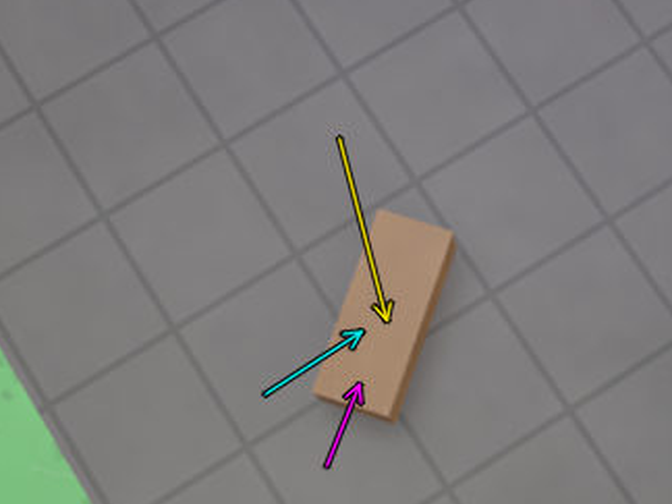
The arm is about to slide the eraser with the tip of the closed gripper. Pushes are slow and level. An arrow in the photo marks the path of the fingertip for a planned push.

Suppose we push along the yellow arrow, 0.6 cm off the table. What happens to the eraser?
It slides, and turns clockwise by about 30° (seen from above).
